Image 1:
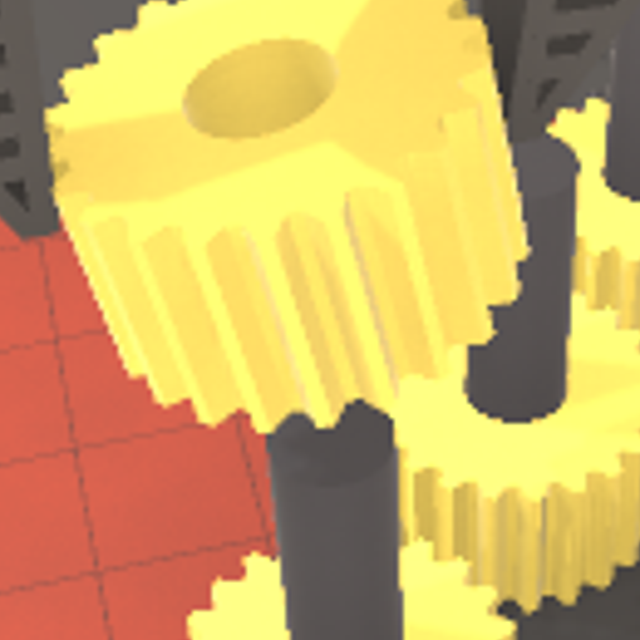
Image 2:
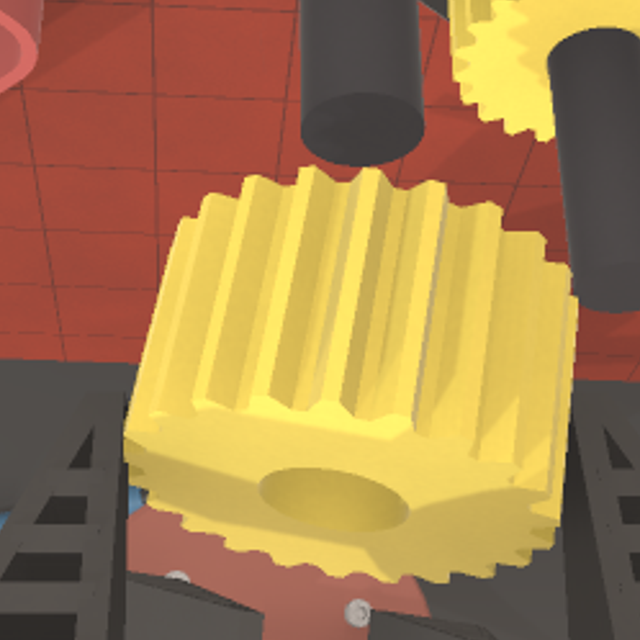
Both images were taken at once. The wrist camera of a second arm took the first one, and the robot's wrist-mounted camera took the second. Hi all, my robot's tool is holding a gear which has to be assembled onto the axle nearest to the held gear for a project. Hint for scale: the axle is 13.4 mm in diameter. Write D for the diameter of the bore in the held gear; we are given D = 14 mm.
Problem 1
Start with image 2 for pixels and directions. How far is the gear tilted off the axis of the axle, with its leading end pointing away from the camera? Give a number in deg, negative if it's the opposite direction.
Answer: 2
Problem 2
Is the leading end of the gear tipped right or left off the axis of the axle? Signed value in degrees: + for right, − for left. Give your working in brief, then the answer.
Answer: Leading end at [369, 290]
20 mm back along its center line: [337, 474]
If it were straight, that would be at [375, 480]
The difference has a component of 37.4 px left
At about 10.93 px/mm, that's 37.4 / 10.93 = 3.4 mm
Its rear end leans asin(3.4 / 20) = 10° that way, so its leading end points right
Answer: 10
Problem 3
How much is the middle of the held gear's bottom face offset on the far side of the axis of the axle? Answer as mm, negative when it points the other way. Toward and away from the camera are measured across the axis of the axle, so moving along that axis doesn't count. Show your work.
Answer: Image 2: leading end at [369, 290], axle at [362, 131]
Image 1: leading end at [317, 272], axle at [331, 438]
Let g be the gap along the axis, d the offset away from image 2's camera, and s the offset to the right in image 2
s ≈ 0.3 mm
In image 2 it looks 15.6 mm out along the axis: 0.81 g + 0.59 d = 15.6
In image 1 it looks 15.8 mm out along the axis: 0.69 g - 0.69 d + 0.22 s = 15.8
Solving: g = 20.8 mm, d = -2.1 mm
Answer: -2.1
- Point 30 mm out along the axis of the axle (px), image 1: [316, 210]
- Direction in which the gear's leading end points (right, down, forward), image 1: [0.14, 0.57, 0.81]
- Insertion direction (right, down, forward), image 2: [0.02, -0.88, 0.47]
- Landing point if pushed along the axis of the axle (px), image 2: [364, 120]
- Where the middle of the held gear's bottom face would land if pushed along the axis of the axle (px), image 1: [327, 424]
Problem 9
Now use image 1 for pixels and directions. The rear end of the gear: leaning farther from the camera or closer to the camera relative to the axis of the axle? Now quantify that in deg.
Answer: 1° closer
